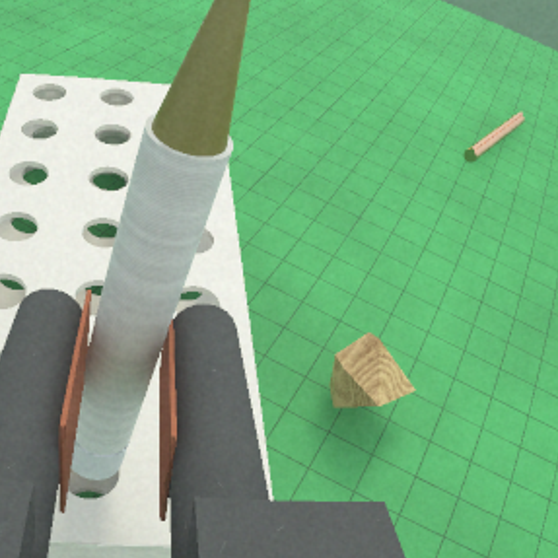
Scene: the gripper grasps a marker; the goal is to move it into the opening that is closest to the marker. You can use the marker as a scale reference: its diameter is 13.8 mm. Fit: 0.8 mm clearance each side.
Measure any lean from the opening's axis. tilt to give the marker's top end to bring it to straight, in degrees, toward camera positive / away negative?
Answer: +3°
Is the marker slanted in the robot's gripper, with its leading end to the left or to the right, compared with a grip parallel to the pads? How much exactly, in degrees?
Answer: 8° left
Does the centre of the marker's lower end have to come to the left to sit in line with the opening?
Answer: yes
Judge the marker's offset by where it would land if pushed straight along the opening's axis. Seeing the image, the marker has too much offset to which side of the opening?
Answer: The right
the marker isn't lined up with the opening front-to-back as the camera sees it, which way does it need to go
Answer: back, away from the camera
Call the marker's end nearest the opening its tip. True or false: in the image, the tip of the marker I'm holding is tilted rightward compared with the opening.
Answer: False
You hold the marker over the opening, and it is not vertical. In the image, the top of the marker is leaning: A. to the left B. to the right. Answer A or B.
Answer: B
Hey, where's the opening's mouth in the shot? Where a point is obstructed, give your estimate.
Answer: (89, 472)
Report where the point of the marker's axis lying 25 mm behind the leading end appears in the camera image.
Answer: (111, 395)
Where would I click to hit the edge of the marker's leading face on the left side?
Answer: (69, 454)
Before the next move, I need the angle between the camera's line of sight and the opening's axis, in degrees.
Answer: 28
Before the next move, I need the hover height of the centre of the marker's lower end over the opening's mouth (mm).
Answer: 12.6
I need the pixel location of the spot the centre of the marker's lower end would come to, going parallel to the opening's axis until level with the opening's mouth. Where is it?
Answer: (93, 481)
